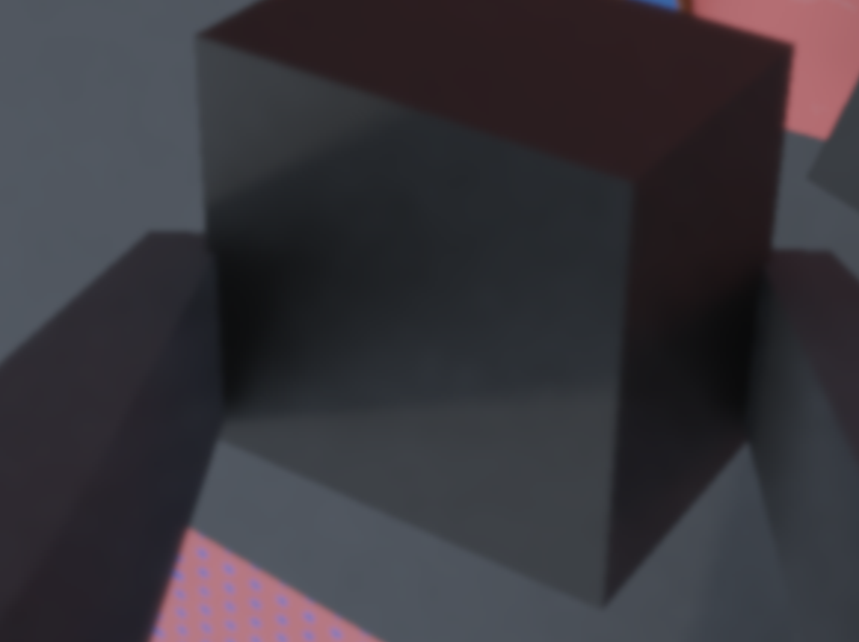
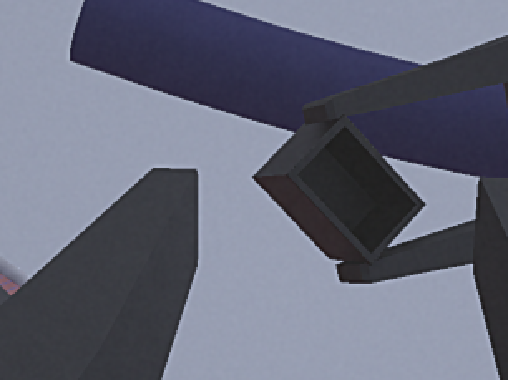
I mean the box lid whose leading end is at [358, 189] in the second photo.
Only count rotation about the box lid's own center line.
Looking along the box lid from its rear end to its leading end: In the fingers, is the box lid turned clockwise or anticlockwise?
clockwise
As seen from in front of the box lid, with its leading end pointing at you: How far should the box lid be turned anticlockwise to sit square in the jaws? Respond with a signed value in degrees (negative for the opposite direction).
-32
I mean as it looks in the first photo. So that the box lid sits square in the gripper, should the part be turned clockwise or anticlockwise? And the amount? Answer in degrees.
anticlockwise, 32 deg
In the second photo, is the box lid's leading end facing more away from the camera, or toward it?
toward
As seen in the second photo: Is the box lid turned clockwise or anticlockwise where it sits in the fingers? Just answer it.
anticlockwise
